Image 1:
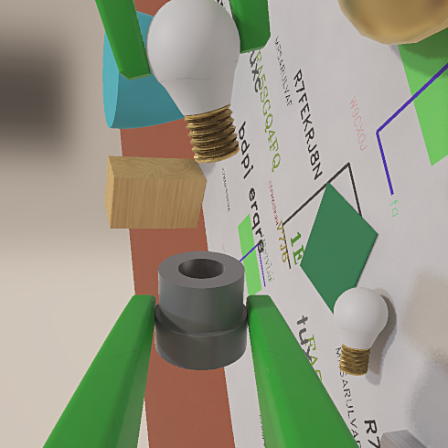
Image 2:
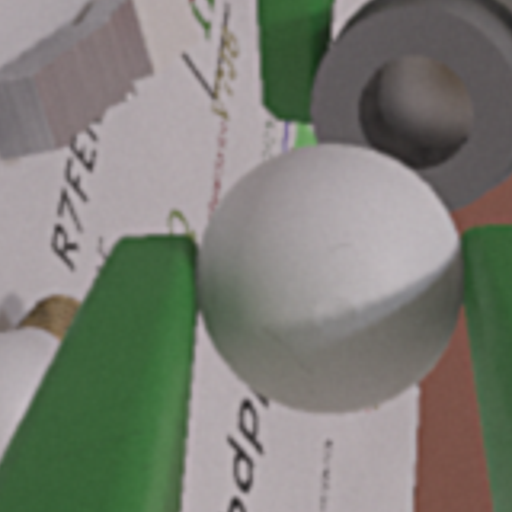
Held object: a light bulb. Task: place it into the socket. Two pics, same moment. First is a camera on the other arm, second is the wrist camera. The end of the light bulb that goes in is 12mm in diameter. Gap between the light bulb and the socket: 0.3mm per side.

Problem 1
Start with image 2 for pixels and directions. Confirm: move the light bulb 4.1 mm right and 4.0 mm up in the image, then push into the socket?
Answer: No. Tilt the light bulb's rear end 14° left, pivoting on its leading end. Then make that move, and push it straight in.
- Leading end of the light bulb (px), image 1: (217, 155)
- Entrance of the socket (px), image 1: (201, 268)
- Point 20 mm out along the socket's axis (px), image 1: (201, 196)
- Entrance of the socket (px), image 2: (415, 113)
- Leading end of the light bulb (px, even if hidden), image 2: (320, 208)
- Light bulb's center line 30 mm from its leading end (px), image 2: (331, 293)
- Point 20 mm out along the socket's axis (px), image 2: (381, 149)
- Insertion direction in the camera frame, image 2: [0.23, -0.17, 0.96]
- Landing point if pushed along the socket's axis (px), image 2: (377, 147)
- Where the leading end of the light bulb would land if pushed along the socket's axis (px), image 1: (215, 261)
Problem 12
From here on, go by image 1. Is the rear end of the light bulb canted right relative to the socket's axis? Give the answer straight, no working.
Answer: No
